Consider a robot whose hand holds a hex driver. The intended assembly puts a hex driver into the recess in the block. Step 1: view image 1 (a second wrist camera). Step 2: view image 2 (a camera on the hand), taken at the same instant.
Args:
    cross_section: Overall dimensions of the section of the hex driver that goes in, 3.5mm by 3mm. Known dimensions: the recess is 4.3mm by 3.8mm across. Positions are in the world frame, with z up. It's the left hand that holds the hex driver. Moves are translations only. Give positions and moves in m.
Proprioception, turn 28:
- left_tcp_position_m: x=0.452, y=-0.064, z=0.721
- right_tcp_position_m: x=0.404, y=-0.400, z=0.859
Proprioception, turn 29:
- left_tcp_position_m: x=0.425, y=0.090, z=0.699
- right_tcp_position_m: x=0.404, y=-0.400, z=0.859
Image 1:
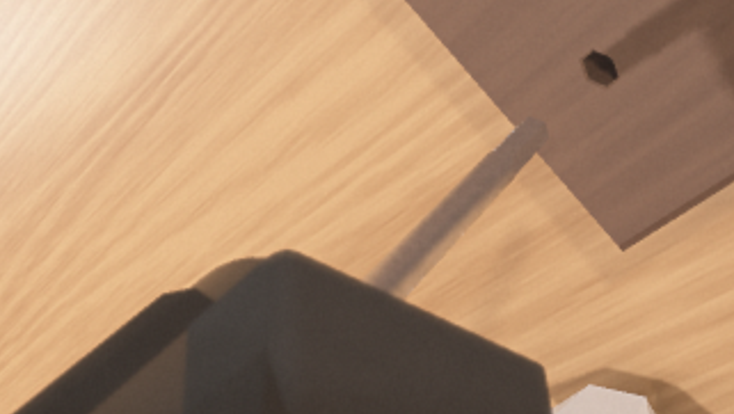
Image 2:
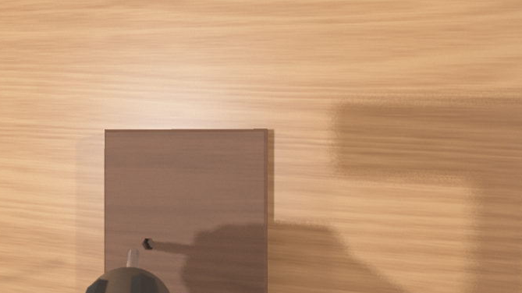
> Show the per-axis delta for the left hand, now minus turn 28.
x=-0.027, y=0.154, z=-0.022
